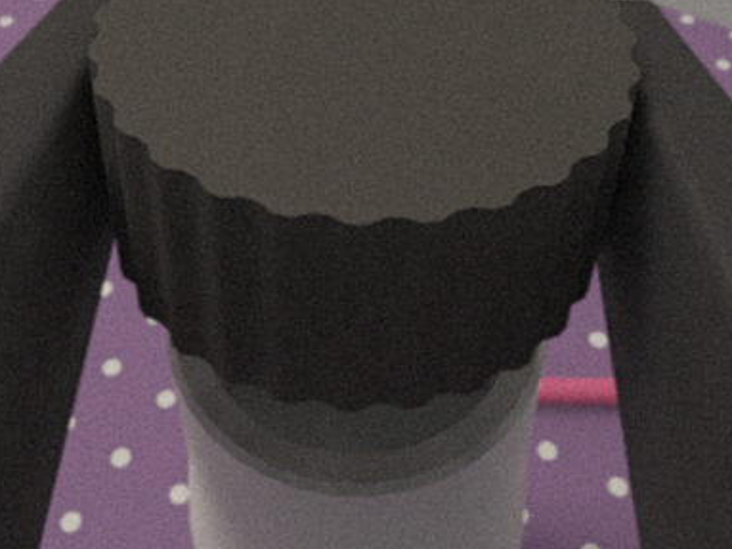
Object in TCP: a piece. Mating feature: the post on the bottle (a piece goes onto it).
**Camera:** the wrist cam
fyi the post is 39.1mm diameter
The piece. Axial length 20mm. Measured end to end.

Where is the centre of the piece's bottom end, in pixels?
(357, 201)
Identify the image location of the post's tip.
(357, 304)
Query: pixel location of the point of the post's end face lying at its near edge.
(357, 483)
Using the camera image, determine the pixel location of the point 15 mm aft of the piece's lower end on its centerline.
(362, 74)
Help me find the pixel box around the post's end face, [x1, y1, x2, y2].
[174, 167, 540, 483]
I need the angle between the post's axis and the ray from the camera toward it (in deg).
35
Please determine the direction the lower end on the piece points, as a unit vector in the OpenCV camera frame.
[-0.03, 0.82, 0.57]
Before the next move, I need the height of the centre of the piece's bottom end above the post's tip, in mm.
16.2
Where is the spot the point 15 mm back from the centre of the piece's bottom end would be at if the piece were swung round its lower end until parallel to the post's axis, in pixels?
(357, 84)
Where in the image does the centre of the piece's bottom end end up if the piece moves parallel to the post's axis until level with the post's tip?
(357, 304)
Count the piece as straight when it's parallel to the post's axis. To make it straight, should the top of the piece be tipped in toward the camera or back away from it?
It should be tipped 5 degrees in toward the camera.
